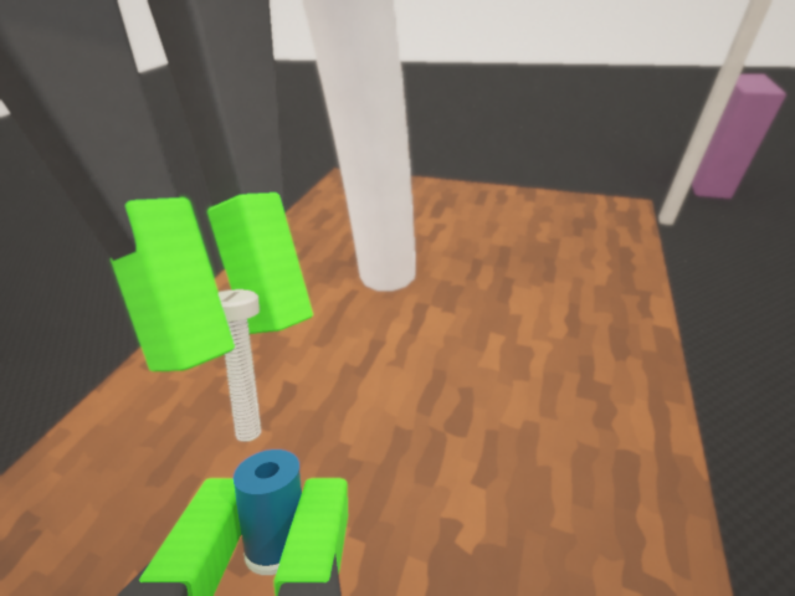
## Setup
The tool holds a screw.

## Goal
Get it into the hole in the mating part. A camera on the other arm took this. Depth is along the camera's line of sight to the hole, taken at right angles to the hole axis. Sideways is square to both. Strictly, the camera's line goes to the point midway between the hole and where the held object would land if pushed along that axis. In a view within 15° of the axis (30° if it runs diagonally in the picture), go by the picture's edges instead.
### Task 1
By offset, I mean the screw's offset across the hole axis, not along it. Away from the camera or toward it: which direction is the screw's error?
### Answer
Toward the camera.
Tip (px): [248, 434]
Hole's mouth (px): [267, 470]
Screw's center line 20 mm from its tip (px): [237, 347]
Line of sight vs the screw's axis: 56°
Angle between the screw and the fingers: 16°
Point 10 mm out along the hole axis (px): [262, 432]
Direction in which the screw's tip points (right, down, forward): [0.00, 0.95, 0.30]
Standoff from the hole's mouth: 12.0 mm
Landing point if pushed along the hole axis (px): [254, 481]
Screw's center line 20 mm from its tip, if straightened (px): [237, 347]
